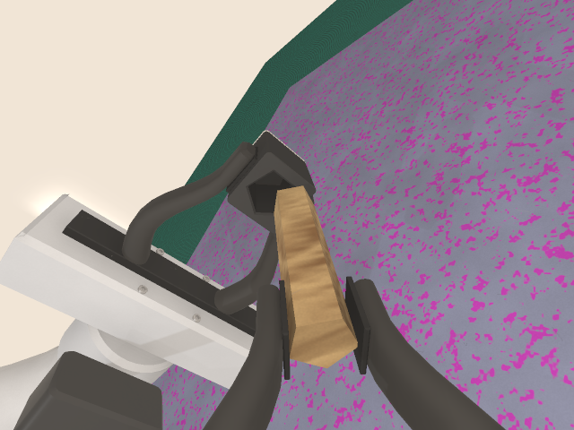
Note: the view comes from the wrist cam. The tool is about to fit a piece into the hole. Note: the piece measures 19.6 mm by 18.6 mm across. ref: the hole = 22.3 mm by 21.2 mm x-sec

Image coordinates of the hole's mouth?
(271, 195)

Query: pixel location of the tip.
(293, 203)

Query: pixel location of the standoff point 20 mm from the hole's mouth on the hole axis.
(274, 215)

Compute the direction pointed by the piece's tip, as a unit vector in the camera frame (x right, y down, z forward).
[-0.08, -0.49, 0.87]

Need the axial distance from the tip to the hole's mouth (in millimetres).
1 mm

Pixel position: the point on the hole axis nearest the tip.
(272, 196)

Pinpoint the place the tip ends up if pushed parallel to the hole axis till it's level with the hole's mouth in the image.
(292, 203)

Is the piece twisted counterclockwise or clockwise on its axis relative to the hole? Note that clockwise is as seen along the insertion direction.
Clockwise

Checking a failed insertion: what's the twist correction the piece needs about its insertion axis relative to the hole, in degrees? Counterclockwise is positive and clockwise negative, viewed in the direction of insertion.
21°

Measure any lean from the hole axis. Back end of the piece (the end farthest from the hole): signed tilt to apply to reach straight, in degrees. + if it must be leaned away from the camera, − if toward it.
-2°

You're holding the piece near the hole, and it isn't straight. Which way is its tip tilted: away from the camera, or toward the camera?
toward

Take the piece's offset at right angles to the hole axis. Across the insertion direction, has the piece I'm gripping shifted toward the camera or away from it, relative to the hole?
It has shifted away from the camera.

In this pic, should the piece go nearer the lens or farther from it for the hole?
Nearer
